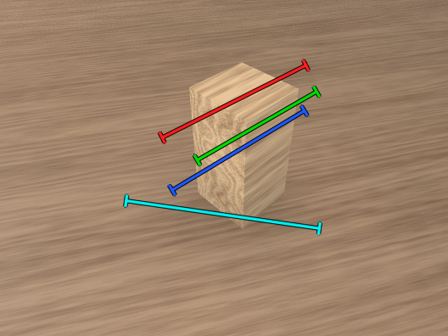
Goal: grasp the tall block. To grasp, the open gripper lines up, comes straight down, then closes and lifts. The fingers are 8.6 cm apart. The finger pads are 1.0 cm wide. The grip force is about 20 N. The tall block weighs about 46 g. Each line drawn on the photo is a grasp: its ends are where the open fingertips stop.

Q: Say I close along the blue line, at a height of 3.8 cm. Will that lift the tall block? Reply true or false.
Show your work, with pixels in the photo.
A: Open fingertips: [172, 190] and [304, 110]
Way in: clear.
The fingers overlap it by 3.0 cm from their tips.
Width at the pads: 3.2 cm
Once gripped, the pads press on it head-on.
Weight: about 46 g
Center of mass: [242, 147], 0.4 cm horizontally from the middle of where it's gripped
The pads can hold that.
Answer: true
